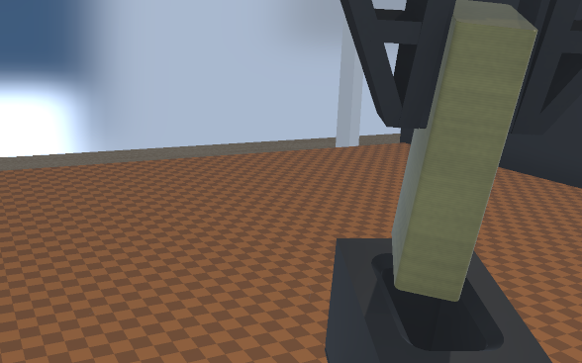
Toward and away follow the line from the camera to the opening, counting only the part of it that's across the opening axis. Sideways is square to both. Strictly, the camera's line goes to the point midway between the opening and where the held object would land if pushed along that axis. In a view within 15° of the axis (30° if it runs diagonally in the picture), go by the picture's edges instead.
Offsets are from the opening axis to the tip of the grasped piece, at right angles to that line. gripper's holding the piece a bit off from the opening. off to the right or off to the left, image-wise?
to the left

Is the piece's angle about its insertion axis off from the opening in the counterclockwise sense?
No.

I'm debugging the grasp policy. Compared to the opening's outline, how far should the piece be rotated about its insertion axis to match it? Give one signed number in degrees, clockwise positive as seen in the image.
-15°

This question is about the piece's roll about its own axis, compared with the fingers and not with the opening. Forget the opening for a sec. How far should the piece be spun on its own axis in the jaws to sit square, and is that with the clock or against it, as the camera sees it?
15 degrees against the clock

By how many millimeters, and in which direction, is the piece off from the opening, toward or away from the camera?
4 mm away from the camera

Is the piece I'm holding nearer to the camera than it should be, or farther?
It's farther than it should be.

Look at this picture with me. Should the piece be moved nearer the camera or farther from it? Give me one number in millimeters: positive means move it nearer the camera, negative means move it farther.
+4 mm

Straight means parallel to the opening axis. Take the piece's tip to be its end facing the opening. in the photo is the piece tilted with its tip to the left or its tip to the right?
left

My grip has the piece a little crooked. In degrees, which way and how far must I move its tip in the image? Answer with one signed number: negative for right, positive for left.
-3°

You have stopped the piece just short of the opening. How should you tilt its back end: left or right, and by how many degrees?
Left, 3°

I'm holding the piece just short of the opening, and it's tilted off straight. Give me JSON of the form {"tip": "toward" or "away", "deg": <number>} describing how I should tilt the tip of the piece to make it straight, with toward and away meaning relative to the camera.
{"tip": "away", "deg": 2}
